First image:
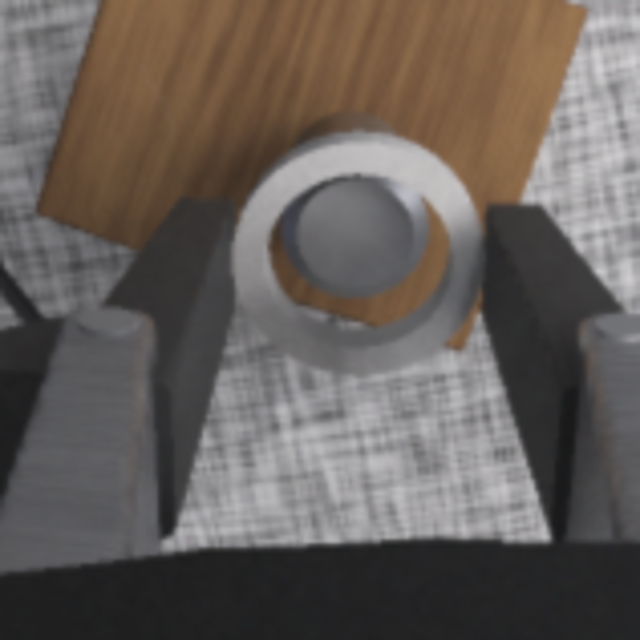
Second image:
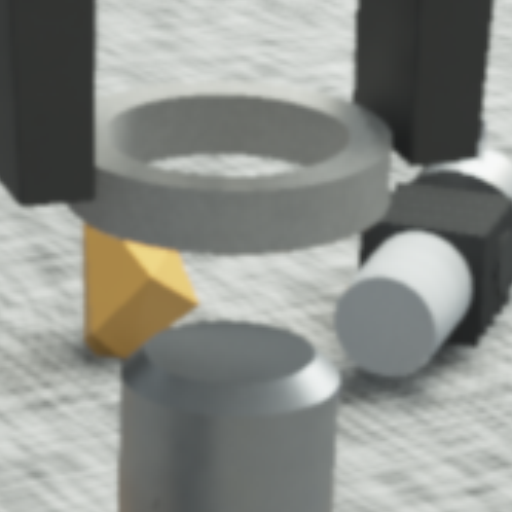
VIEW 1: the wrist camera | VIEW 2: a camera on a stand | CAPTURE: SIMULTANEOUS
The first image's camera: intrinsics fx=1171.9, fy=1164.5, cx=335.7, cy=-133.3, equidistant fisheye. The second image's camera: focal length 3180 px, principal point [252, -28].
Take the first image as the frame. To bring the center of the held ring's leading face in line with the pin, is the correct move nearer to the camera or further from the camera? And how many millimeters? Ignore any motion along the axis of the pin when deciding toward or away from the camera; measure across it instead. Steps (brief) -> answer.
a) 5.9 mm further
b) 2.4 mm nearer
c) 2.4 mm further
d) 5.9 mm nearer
The first image: leading end at [358, 247], pin at [355, 234]
The second image: leading end at [225, 196], pin at [230, 351]
Let g be the gap along the axis, d the offset away from the first image's camera, and s the offset to the right in the first image
s ≈ 0.2 mm
In the first image it looks 1.4 mm out along the axis: 0.29 g + 0.96 d = 1.4
In the second image it looks 12.7 mm out along the axis: 0.93 g - 0.33 d + 0.17 s = 12.7
Solving: g = 12.8 mm, d = -2.4 mm
Final answer: c
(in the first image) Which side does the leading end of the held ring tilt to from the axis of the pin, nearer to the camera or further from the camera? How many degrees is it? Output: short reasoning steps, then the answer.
If it were straight, the held ring would be seen about 17° from end-on
It's seen about 18° from end-on
Its back end leans 18 - 17 = 1° further from the camera, so its leading end points nearer to the camera
Final answer: Nearer, 1°
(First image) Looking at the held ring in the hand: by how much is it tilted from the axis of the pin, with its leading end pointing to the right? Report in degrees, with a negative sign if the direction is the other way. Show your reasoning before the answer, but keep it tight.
Leading end at [358, 247]
10 mm back along its center line: [359, 276]
If it were straight, that would be at [361, 274]
The difference has a component of 1.9 px to the left
At about 9.62 px/mm, that's 1.9 / 9.62 = 0.2 mm
Its back end leans asin(0.2 / 10) = 1° that way, so its leading end points to the right
Final answer: +1
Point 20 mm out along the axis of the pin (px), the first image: [360, 286]
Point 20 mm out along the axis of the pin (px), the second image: [238, 122]
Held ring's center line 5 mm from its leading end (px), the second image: [227, 140]
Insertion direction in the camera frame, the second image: [-0.03, 0.97, 0.26]
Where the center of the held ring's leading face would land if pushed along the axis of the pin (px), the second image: [220, 341]
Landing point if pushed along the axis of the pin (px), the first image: [355, 216]
